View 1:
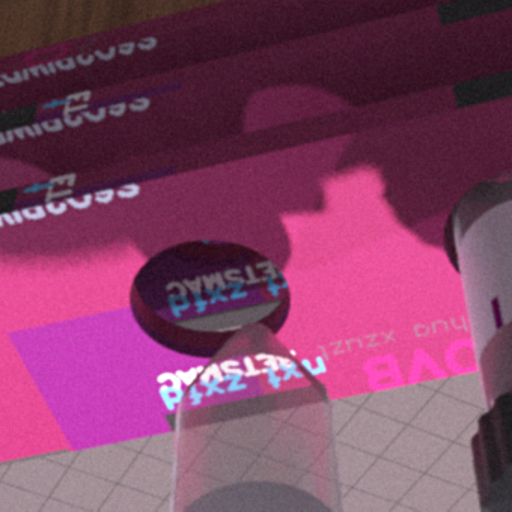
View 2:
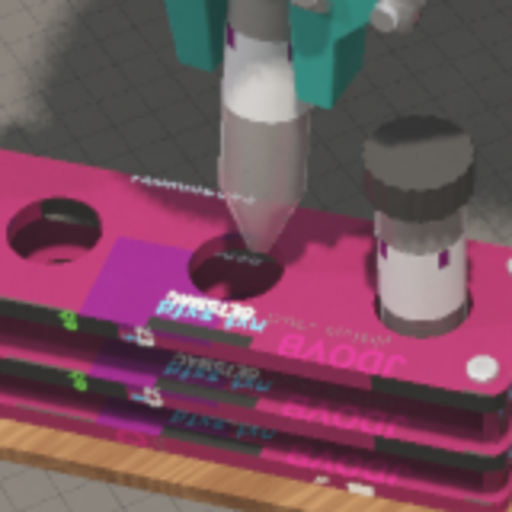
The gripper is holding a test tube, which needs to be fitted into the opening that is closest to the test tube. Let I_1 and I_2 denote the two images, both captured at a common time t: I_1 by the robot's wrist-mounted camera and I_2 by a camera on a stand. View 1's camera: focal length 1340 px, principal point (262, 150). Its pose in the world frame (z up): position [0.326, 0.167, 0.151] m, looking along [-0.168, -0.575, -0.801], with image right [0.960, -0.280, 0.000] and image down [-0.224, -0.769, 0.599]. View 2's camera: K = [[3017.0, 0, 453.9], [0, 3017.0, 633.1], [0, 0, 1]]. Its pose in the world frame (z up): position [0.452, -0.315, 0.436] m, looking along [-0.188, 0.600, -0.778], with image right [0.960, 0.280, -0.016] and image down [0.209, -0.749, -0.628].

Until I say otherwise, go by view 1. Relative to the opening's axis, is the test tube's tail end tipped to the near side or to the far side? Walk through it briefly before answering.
Leading end at (253, 337)
20 mm back along its center line: (255, 456)
If it were straight, that would be at (252, 481)
The difference has a component of 23.4 px to the near side
At about 6.73 px/mm, that's 23.4 / 6.73 = 3.5 mm
Its tail end leans asin(3.5 / 20) = 10° that way, so its leading end points to the far side
Answer: Near side

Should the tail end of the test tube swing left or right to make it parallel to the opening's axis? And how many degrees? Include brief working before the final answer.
Leading end at (253, 337)
20 mm back along its center line: (255, 456)
If it were straight, that would be at (252, 481)
The difference has a component of 1.9 px right
At about 10.23 px/mm, that's 1.9 / 10.23 = 0.2 mm
Its tail end leans asin(0.2 / 20) = 1° that way, so its leading end points left
Answer: Left, 1 degree

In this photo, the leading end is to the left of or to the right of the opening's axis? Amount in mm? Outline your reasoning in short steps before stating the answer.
Leading end at (253, 337), opening at (210, 301)
Gap along the axis ≈ 6.7 mm
Pushed straight in, it lands at (254, 295)
Its miss has a component of 43.6 px right
Scale that way ≈ 8.73 px/mm
Offset = 43.6 / 8.73 = 5.0 mm
Answer: Right, 5.0 mm

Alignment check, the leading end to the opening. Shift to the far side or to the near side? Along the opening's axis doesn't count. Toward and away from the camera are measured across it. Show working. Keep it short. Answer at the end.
View 1: leading end at (253, 337), opening at (210, 301)
View 2: leading end at (258, 247), opening at (236, 266)
Let g be the gap along the axis, d the offset away from view 1's camera, and s the offset to the right in view 1
s ≈ 5.0 mm
In view 1 it looks 3.8 mm out along the axis: 0.69 g + 0.73 d - 0.02 s = 3.8
In view 2 it looks 3.1 mm out along the axis: 0.72 g - 0.52 d - 0.45 s = 3.1
Solving: g = 6.7 mm, d = -1.0 mm
Answer: Far side
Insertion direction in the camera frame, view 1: [0.00, -0.60, 0.80]
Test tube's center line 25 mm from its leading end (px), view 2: (265, 134)
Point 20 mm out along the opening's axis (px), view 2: (228, 187)
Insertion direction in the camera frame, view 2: [0.02, 0.63, 0.78]
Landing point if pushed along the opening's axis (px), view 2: (261, 273)

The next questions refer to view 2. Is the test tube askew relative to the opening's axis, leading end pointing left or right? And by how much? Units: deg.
Left, 7 degrees
